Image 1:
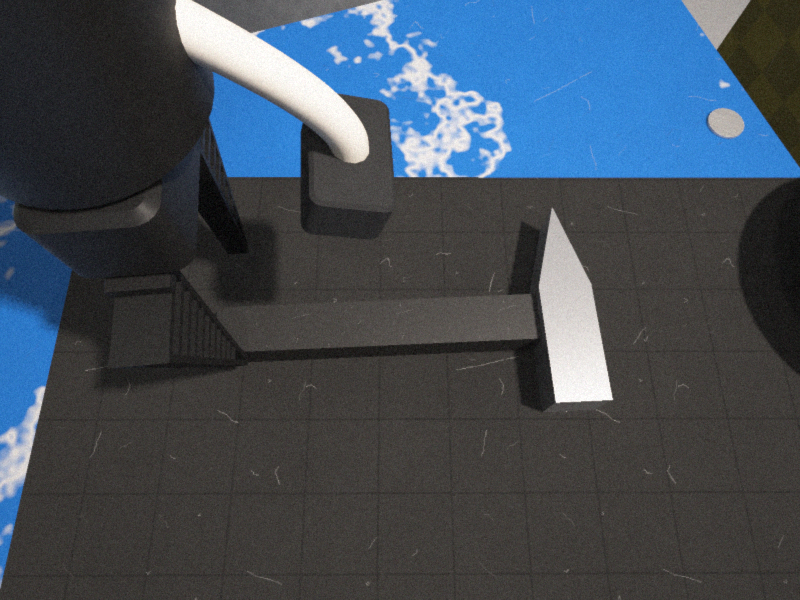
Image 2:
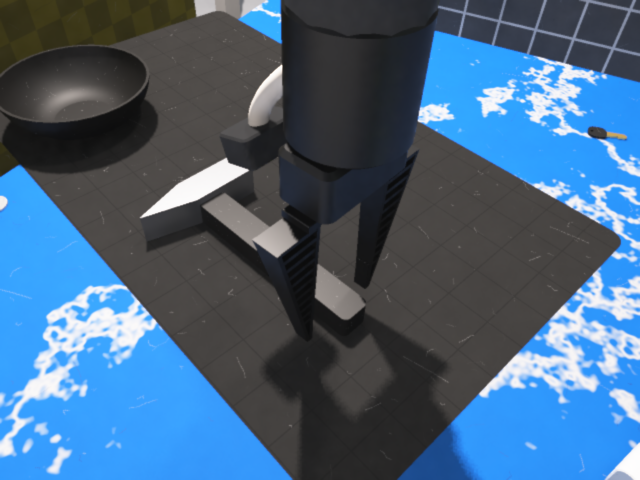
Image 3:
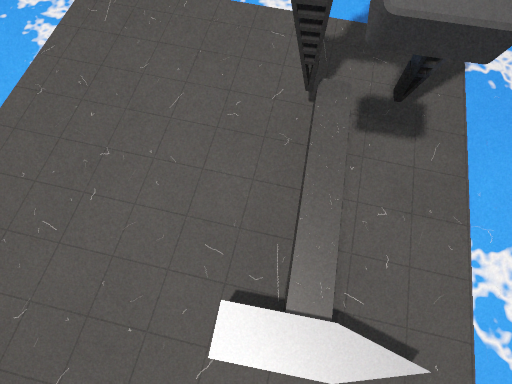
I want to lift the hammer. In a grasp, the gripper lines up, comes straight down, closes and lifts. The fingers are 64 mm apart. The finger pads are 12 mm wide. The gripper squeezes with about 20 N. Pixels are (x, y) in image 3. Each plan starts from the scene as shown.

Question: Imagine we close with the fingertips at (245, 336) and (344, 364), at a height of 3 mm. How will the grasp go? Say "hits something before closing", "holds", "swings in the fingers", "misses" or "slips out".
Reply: hits something before closing

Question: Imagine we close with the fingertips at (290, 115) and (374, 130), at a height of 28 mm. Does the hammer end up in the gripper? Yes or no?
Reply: No
